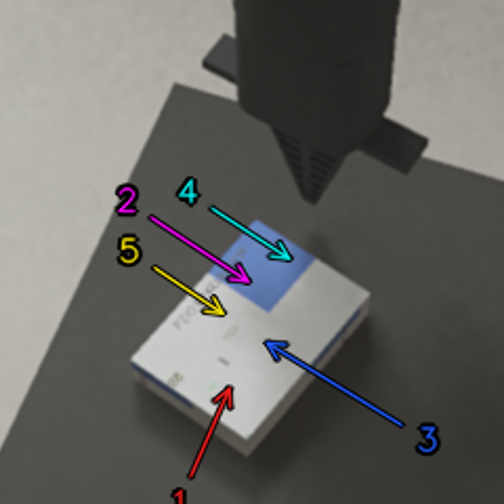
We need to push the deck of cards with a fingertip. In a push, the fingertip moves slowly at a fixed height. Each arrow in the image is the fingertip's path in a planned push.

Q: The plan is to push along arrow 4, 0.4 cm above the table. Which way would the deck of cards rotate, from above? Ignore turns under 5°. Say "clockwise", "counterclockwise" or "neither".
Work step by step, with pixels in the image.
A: The push goes from [211, 208] to [288, 258].
In the image, it goes mostly right.
The center of mass is at [251, 335]. Projected to the push's height, it's at [251, 340].
The push's line passes above the center of mass.
Pushing right, above the center of mass, turns it clockwise.
Answer: clockwise
